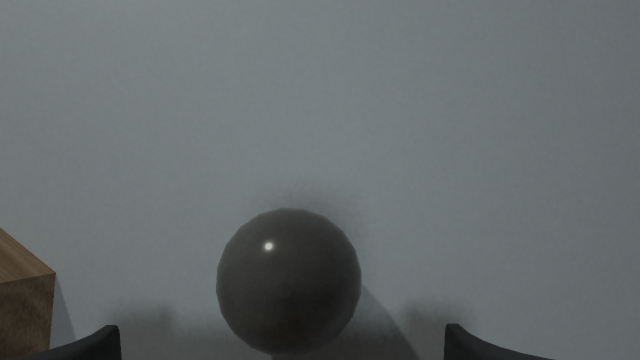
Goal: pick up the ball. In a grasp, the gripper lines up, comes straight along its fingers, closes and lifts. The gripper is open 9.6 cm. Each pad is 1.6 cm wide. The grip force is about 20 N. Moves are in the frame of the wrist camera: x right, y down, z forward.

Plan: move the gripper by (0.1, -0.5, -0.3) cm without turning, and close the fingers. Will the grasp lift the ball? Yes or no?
No
